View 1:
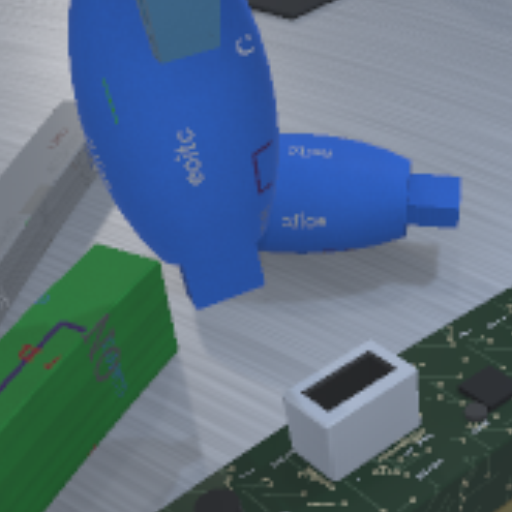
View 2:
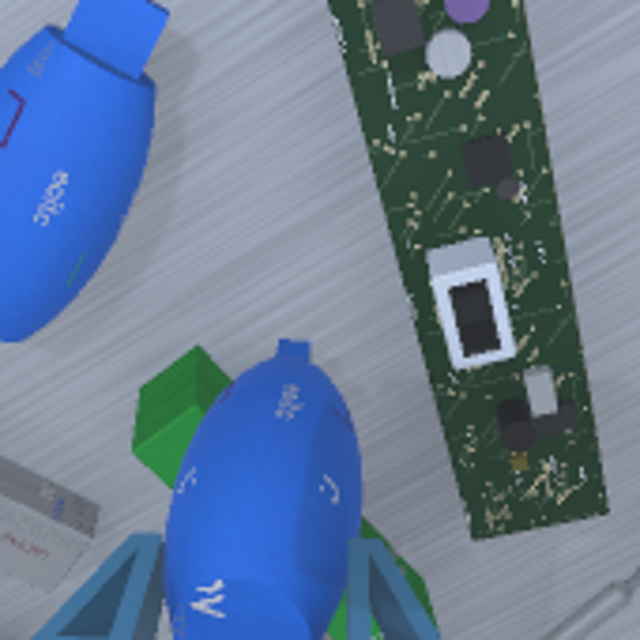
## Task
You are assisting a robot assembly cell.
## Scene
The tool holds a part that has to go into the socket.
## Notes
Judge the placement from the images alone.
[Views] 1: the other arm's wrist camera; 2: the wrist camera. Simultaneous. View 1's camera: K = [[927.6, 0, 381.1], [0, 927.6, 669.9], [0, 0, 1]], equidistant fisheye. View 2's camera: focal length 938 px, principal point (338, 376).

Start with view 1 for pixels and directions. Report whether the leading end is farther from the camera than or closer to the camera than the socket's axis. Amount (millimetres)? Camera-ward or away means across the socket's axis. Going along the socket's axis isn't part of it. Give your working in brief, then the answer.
View 1: leading end at (226, 291), socket at (349, 380)
View 2: leading end at (296, 370), socket at (474, 319)
Let g be the gap along the axis, d the offset away from view 1's camera, and s the offset to the right in view 1
s ≈ -17.5 mm
In view 1 it looks 19.3 mm out along the axis: 0.76 g + 0.64 d + 0.05 s = 19.3
In view 2 it looks 1.2 mm out along the axis: 0.47 g - 0.47 d - 0.75 s = 1.2
Solving: g = 2.8 mm, d = 28.2 mm
Answer: Farther, 28.2 mm
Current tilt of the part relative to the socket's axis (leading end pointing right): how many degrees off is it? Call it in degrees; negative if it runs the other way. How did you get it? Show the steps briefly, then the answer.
Leading end at (226, 291)
30 mm back along its center line: (187, 144)
If it were straight, that would be at (193, 146)
The difference has a component of 5.0 px left
At about 6.26 px/mm, that's 5.0 / 6.26 = 0.8 mm
Its rear end leans asin(0.8 / 30) = 2° that way, so its leading end points right
Answer: +2
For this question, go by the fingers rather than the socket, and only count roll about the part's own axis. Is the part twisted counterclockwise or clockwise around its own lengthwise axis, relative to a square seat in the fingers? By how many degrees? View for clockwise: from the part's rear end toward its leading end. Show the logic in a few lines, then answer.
Across its leading end, its midline runs from (193, 303) to (258, 279)
Square in the fingers, that would run from (193, 303) to (258, 279)
So it's rolled about 0°
Answer: 0 deg
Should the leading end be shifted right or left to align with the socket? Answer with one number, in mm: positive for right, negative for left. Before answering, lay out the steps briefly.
Leading end at (226, 291), socket at (349, 380)
Gap along the axis ≈ 2.6 mm
Pushed straight in, it lands at (229, 303)
Its miss has a component of 103.4 px left
Scale that way ≈ 5.91 px/mm
Offset = 103.4 / 5.91 = 17.5 mm
Answer: +17.5
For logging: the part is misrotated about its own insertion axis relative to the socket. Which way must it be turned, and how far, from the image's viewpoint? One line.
counterclockwise 17 degrees
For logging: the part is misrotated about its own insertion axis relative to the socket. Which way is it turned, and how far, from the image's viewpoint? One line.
clockwise 17 degrees
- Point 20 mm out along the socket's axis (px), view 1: (335, 278)
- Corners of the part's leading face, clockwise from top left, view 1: (189, 297), (254, 273), (263, 286), (197, 310)
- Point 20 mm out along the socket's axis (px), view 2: (488, 376)
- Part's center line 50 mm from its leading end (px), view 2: (257, 559)
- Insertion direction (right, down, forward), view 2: [0.01, -0.51, 0.86]
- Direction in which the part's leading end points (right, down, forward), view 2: [0.07, -0.52, 0.85]
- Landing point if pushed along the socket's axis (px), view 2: (296, 363)
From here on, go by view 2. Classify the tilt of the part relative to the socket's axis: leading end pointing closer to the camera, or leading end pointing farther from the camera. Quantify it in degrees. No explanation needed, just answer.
Closer, 1 deg
